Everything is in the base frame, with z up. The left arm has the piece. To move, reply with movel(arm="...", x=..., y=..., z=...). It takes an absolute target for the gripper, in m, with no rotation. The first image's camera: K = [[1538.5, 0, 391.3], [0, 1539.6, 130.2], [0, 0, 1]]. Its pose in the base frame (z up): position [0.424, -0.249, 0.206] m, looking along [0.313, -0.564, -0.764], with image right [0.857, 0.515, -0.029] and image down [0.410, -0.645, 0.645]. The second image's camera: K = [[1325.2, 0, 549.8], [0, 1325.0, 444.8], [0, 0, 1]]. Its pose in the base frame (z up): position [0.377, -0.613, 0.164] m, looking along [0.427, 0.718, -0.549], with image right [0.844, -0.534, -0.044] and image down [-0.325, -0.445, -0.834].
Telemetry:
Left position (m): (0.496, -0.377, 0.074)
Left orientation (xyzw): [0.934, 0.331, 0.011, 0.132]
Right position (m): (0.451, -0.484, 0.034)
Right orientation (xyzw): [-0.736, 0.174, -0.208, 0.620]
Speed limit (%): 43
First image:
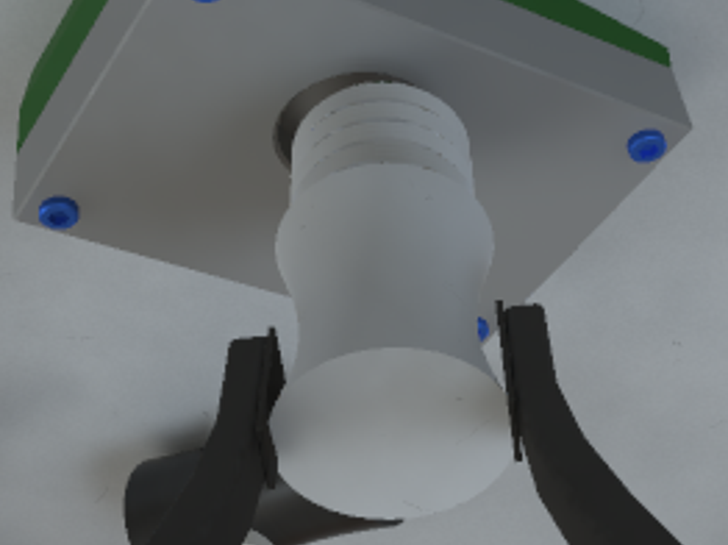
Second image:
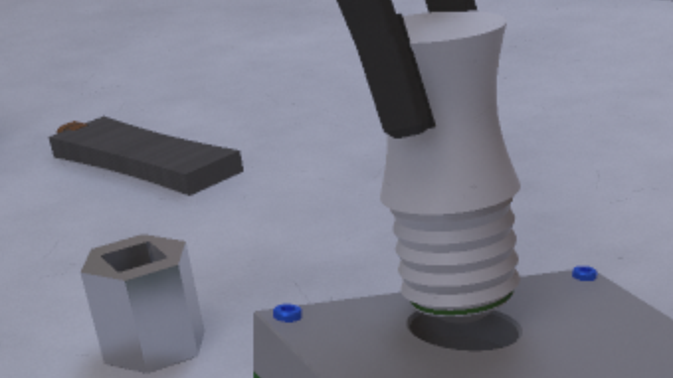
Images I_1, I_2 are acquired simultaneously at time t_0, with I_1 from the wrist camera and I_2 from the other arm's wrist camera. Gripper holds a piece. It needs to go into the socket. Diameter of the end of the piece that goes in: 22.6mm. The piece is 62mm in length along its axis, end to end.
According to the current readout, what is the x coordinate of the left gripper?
0.496
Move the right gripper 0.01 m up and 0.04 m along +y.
movel(arm="right", x=0.451, y=-0.444, z=0.044)
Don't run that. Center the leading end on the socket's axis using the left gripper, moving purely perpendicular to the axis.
movel(arm="left", x=0.494, y=-0.381, z=0.074)
